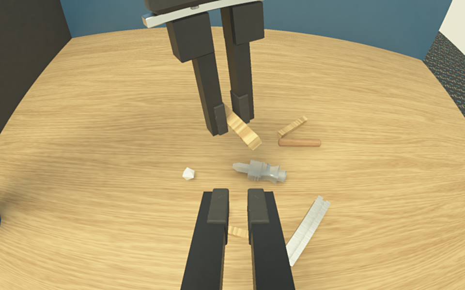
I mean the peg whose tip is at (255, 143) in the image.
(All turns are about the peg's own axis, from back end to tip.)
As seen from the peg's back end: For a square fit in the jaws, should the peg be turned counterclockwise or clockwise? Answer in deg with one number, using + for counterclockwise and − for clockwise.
22
